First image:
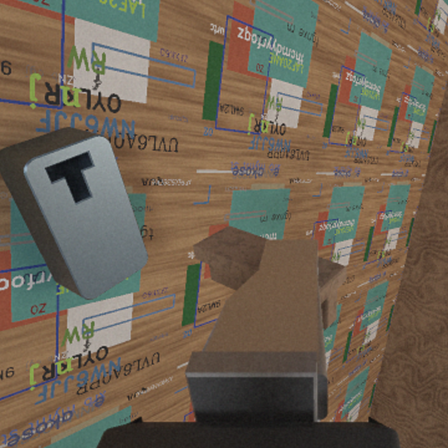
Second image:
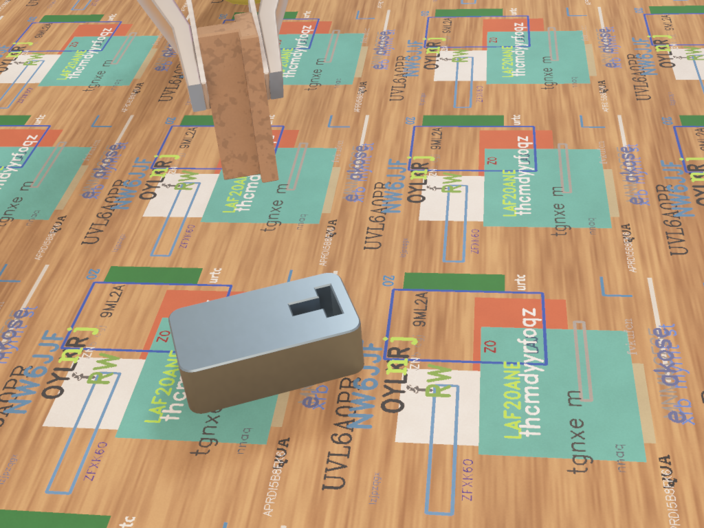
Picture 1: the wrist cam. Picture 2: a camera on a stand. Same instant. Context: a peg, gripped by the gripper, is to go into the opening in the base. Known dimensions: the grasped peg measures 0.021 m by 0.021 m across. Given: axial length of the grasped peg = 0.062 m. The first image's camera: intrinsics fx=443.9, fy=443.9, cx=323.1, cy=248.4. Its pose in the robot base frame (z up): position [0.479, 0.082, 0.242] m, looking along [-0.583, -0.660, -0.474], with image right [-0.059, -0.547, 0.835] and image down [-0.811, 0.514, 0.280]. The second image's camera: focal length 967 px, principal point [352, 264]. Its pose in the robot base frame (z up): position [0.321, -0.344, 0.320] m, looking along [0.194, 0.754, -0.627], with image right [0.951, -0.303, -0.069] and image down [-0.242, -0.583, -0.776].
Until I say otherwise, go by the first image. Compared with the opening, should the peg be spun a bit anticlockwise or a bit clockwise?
anticlockwise
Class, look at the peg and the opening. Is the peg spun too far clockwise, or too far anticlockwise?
clockwise
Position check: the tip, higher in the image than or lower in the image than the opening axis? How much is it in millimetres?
Lower, 9.7 mm
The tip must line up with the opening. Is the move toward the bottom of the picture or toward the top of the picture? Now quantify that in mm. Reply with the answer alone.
Up, 9.7 mm
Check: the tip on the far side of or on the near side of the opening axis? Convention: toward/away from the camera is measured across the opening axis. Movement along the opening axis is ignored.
Far side
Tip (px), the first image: [213, 255]
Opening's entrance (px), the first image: [76, 180]
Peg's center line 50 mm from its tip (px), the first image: [306, 292]
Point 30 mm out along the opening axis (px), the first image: [113, 194]
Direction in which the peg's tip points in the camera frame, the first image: [-0.83, -0.28, 0.47]
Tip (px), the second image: [249, 171]
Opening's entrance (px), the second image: [313, 303]
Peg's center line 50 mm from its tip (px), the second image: [231, 57]
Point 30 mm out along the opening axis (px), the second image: [307, 253]
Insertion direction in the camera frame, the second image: [0.07, 0.78, 0.63]
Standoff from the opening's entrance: 82.3 mm
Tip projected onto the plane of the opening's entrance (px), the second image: [274, 323]
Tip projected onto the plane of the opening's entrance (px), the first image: [101, 210]
